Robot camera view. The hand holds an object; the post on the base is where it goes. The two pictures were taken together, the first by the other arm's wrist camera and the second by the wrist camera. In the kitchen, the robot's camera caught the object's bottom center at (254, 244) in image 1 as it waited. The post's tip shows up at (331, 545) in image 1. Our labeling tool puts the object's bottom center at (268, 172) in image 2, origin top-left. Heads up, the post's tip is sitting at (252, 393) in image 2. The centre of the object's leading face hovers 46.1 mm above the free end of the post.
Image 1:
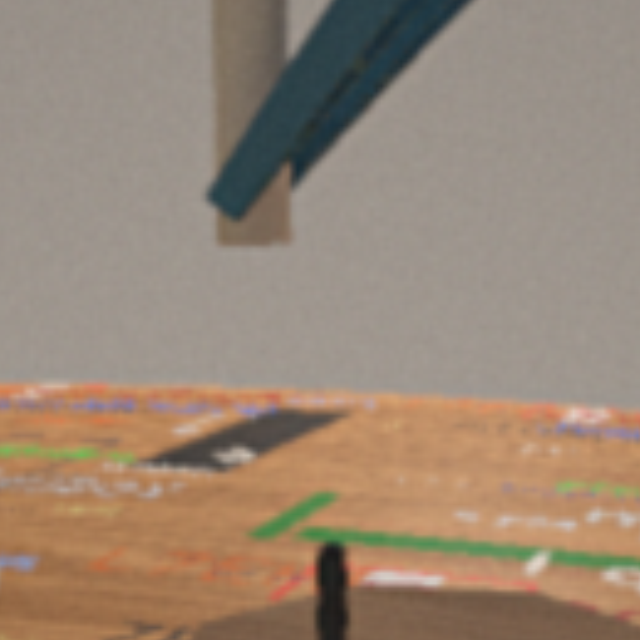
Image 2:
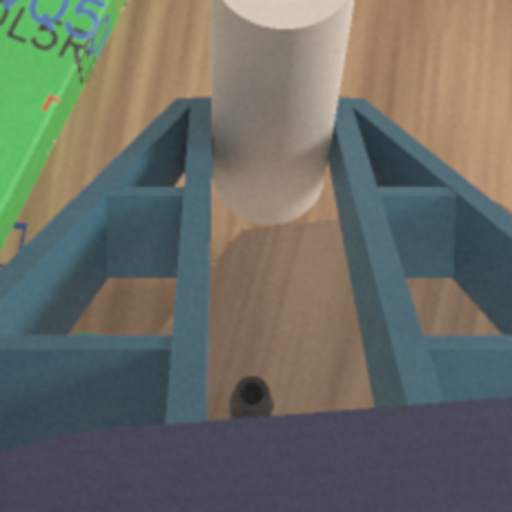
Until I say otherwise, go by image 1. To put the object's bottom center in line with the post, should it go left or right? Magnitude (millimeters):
right, 10.8 mm

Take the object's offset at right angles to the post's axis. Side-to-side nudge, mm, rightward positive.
10.8 mm

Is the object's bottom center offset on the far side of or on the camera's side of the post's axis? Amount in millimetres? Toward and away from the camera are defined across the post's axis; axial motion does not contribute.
far side, 3.7 mm

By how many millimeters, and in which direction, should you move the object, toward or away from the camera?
3.7 mm toward the camera
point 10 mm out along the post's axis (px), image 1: (331, 482)
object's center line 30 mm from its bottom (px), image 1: (250, 47)
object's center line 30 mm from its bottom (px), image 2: (278, 41)
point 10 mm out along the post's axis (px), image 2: (253, 373)
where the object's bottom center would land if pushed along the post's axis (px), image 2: (258, 303)
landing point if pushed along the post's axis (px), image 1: (261, 540)
